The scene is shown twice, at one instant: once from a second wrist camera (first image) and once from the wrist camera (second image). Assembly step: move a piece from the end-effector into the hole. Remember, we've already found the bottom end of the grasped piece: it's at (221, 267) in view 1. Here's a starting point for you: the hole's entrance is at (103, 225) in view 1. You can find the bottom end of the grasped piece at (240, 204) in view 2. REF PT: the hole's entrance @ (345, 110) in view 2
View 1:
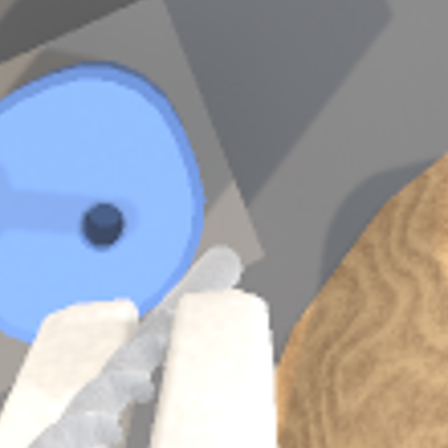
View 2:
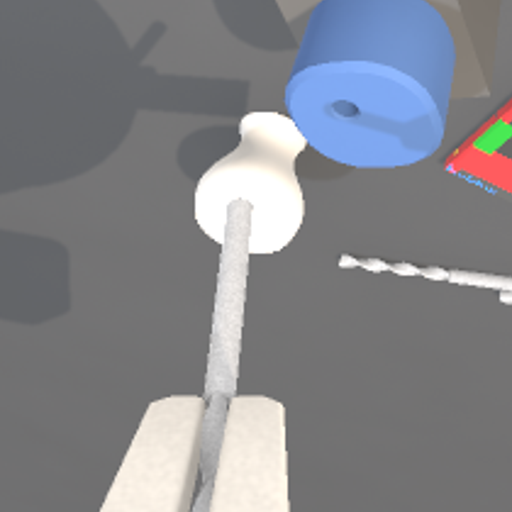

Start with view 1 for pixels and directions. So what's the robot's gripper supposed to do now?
Swing the piece's back end 12 degrees right, pivoting on its leading end. Move the piece 8.9 mm left and 0.8 mm up in the image. Then push it straight in.

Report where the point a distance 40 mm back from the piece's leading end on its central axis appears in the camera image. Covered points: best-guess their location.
(91, 425)

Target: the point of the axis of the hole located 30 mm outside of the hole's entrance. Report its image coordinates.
(91, 291)

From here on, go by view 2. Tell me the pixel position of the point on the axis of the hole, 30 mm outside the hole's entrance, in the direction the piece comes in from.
(286, 330)

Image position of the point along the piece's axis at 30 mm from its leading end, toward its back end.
(209, 492)

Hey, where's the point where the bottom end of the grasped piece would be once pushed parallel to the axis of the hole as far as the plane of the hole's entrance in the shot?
(279, 92)

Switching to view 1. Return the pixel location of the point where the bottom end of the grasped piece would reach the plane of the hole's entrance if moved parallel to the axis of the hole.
(211, 233)
